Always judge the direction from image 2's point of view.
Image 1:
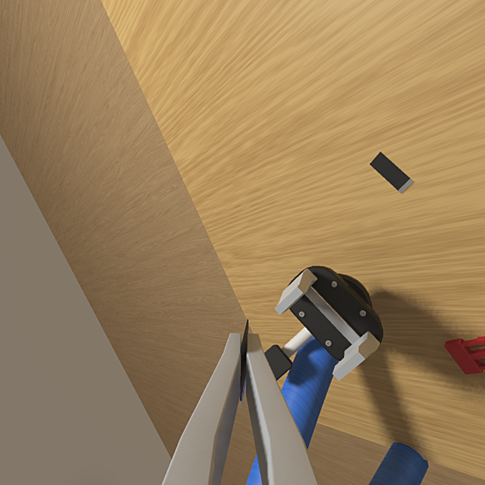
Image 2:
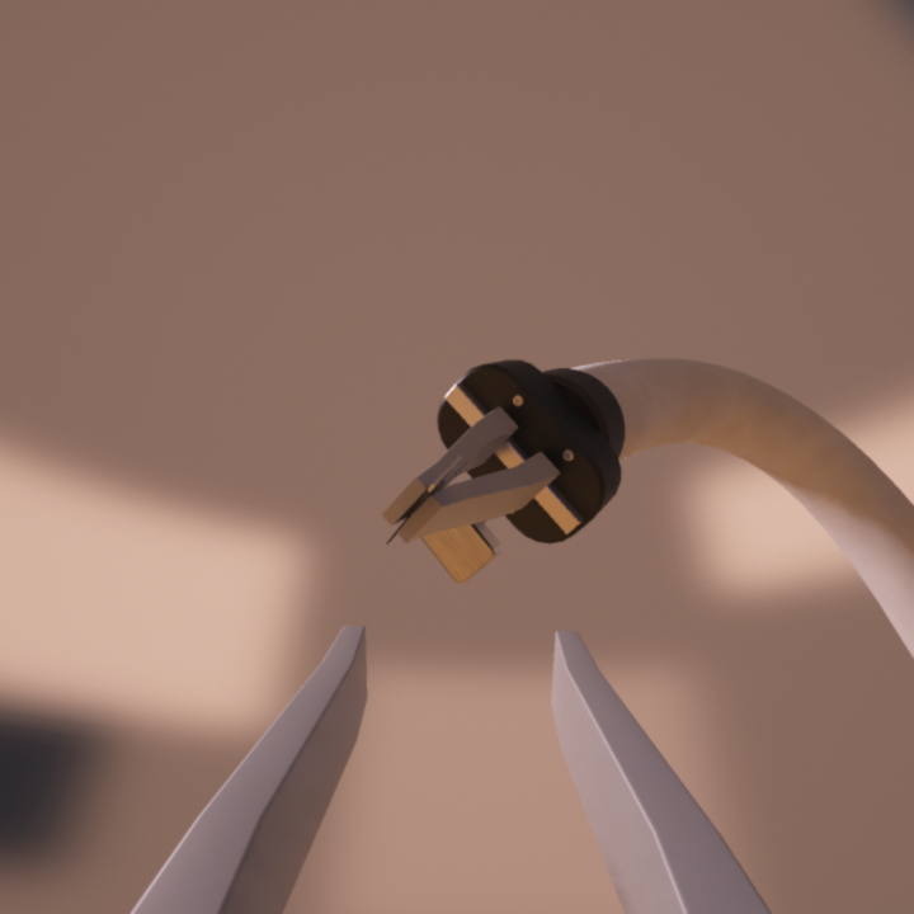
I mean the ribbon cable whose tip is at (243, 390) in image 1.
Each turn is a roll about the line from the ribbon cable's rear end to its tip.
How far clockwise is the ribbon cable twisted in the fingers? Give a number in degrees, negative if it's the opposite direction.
-9.6

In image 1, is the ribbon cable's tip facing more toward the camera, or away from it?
away

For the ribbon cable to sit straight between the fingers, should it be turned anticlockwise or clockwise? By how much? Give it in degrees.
clockwise, 9.6 degrees
